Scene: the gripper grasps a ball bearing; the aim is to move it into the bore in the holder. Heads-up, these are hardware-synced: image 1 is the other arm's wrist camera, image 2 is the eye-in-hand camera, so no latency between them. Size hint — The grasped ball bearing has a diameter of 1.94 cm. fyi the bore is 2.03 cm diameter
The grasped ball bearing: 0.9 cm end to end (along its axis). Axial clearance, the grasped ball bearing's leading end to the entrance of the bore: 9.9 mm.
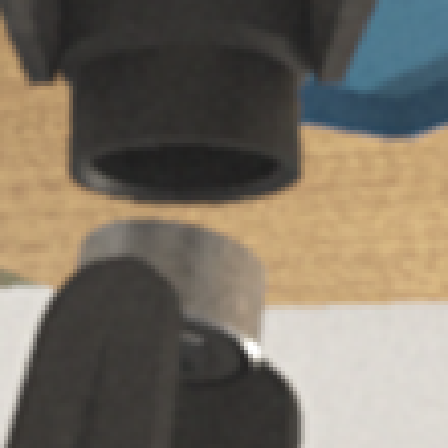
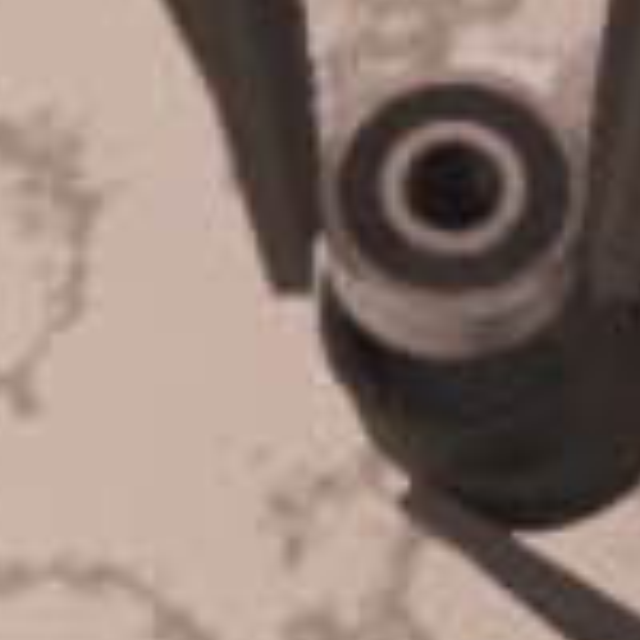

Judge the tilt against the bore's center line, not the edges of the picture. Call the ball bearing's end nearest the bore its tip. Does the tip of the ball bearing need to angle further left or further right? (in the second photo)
Further right
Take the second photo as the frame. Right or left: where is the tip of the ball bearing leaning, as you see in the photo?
left
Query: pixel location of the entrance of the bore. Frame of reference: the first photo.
[184, 175]
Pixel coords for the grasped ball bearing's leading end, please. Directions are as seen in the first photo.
[172, 264]
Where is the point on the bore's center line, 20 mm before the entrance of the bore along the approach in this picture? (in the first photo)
[185, 367]
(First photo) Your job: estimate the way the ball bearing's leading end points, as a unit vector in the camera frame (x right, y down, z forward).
[0.19, -0.80, 0.57]
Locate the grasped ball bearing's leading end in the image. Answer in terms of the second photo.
[452, 236]
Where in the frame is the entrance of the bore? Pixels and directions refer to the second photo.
[464, 291]
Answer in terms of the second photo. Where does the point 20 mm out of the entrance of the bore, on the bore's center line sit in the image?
[388, 186]
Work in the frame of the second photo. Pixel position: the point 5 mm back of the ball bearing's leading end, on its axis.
[452, 209]
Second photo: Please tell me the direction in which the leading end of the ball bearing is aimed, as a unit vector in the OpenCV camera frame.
[0.08, 0.38, 0.92]
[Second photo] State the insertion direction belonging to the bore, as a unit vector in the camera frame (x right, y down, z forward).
[0.35, 0.38, 0.86]
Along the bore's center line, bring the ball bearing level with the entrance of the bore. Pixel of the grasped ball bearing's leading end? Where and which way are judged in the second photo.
[486, 285]
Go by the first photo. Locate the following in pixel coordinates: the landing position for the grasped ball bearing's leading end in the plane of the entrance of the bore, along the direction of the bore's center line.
[172, 171]
